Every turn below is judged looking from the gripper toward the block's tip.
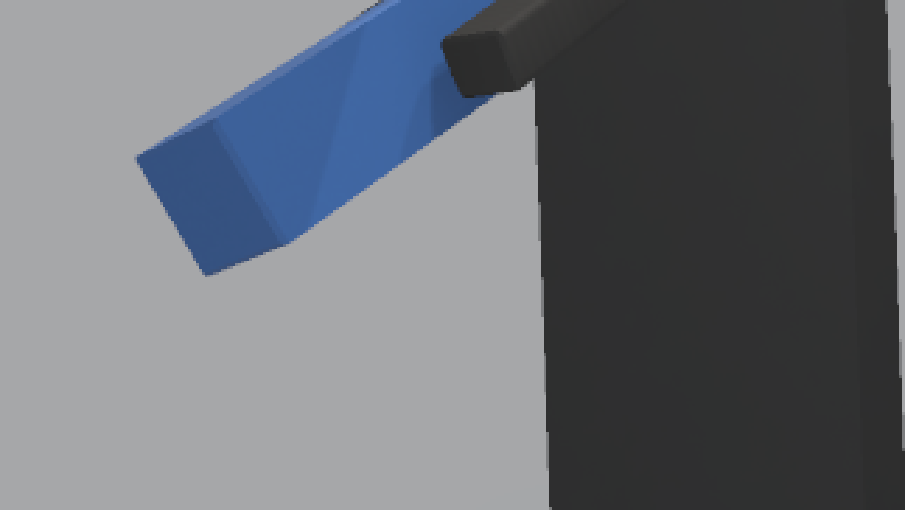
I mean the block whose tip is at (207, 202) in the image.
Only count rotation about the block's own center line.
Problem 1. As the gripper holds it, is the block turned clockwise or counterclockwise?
clockwise

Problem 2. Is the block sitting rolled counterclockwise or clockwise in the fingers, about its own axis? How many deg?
12° clockwise
